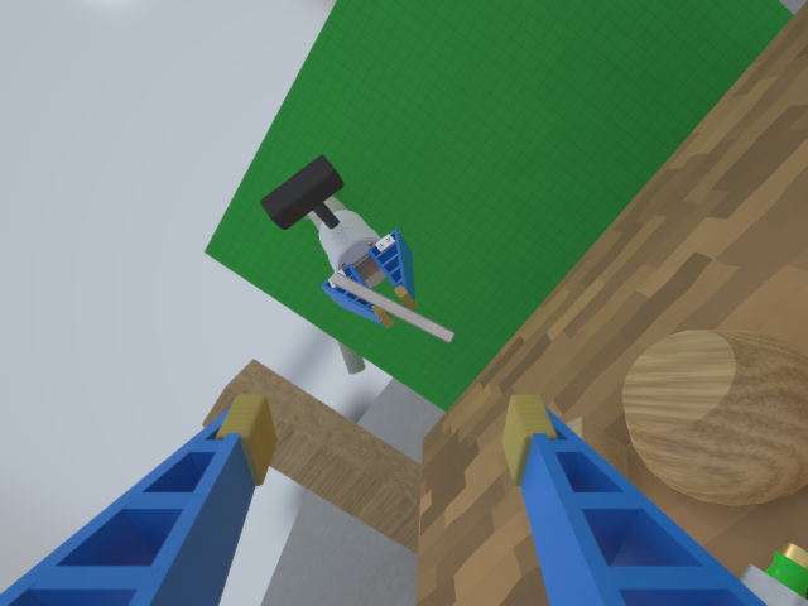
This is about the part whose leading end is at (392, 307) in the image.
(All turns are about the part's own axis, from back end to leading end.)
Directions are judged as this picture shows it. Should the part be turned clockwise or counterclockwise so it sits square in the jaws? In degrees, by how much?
clockwise, 25.9 deg
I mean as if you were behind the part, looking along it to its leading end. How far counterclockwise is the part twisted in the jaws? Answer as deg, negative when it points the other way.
-25.9
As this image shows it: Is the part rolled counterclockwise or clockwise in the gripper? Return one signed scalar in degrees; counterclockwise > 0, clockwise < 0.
25.9
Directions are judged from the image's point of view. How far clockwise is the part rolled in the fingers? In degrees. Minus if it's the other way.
-25.9
